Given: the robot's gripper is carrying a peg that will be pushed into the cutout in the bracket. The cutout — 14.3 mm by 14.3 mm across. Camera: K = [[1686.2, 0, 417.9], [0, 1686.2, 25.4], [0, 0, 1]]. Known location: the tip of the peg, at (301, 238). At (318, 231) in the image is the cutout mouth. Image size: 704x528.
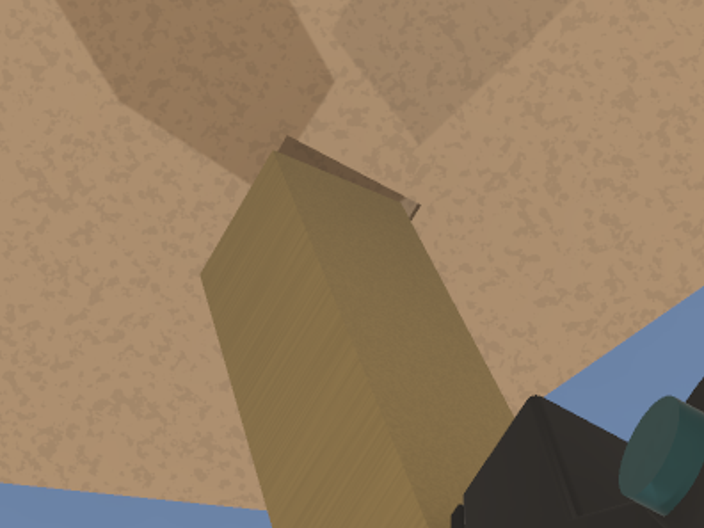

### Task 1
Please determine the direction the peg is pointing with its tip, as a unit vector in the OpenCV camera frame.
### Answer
[-0.26, -0.39, 0.88]
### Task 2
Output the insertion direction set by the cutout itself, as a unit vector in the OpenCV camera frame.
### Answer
[0.00, -0.28, 0.96]
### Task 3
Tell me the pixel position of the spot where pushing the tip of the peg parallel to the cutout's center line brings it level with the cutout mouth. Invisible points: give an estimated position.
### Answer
(310, 184)
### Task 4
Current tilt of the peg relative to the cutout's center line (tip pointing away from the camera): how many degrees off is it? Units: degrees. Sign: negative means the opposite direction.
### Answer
-4
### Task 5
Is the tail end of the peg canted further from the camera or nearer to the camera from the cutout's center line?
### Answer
further
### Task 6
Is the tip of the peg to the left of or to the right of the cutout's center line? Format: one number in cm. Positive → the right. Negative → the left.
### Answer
-0.14
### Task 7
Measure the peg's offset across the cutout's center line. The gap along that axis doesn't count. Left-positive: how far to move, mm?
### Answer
-1.4 mm
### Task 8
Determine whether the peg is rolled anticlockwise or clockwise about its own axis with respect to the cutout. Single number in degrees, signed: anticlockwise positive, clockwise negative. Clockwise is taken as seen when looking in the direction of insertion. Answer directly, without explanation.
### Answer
-1
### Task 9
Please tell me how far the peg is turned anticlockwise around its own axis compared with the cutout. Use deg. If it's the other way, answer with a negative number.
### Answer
-1
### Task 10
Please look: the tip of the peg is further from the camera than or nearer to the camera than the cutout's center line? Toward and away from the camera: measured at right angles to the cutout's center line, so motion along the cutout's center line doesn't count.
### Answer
nearer
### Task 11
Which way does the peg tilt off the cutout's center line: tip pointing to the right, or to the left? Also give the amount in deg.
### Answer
left, 16°
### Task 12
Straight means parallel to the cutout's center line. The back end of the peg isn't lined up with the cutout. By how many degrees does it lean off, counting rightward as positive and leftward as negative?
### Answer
+16°
